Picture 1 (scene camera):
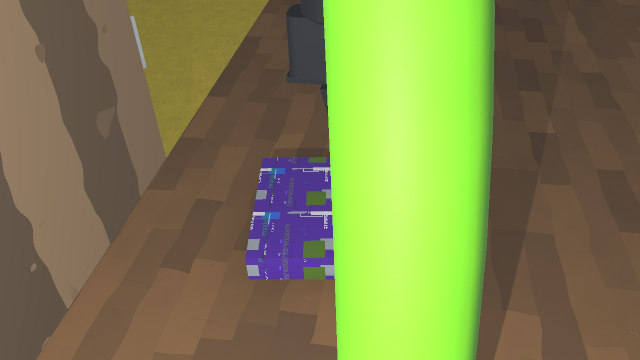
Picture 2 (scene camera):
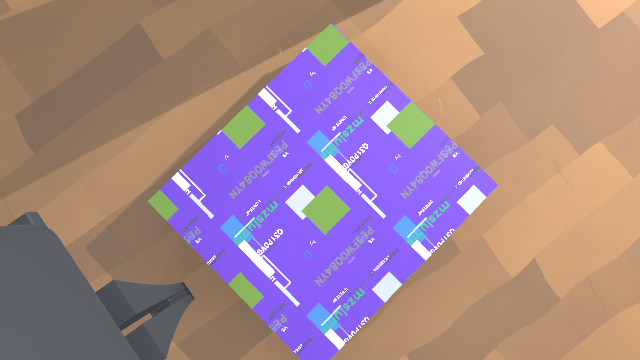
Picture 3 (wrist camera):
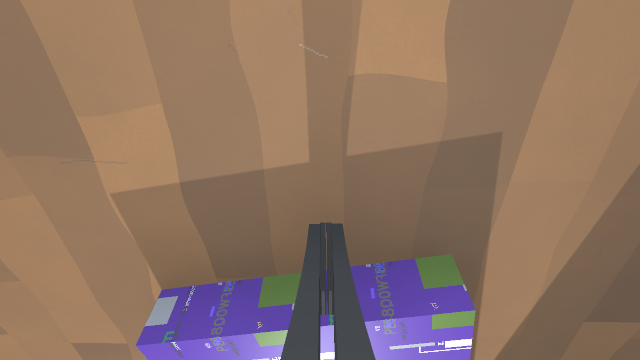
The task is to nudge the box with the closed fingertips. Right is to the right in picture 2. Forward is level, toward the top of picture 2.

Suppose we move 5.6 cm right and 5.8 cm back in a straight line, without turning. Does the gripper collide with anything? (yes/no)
no
